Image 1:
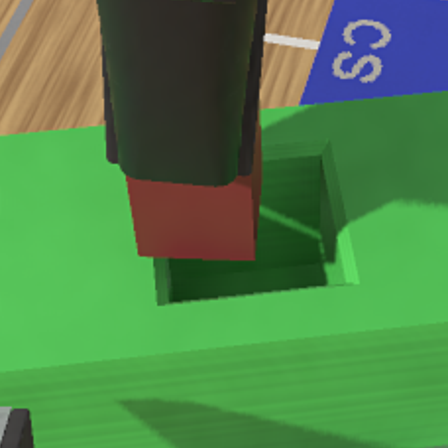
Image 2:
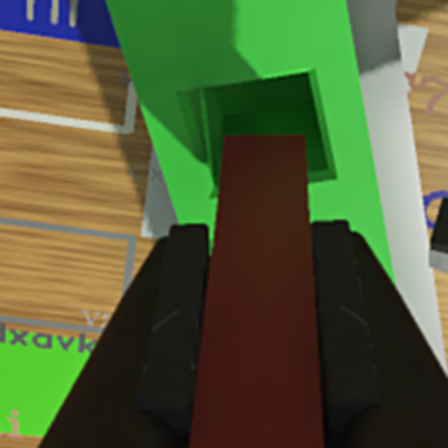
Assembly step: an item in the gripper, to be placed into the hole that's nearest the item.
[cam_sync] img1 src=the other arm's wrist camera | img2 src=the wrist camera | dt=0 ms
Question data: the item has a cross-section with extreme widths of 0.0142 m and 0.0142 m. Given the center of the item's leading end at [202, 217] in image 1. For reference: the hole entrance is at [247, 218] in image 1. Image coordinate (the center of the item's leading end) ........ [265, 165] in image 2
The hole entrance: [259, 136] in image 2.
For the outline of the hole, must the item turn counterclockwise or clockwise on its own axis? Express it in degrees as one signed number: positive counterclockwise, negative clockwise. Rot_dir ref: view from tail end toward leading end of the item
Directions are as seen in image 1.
11

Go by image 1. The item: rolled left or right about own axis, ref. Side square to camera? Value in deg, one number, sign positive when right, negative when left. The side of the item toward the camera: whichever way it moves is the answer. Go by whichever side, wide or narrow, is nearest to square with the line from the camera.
-10
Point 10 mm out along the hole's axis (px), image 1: [244, 162]
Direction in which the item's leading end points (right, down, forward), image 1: [0.01, 0.60, 0.80]
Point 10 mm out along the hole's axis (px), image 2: [257, 174]
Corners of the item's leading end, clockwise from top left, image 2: [228, 136], [302, 135], [301, 193], [230, 194]
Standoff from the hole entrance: 1 mm
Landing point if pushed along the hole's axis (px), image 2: [265, 161]
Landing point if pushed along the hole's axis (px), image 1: [202, 223]
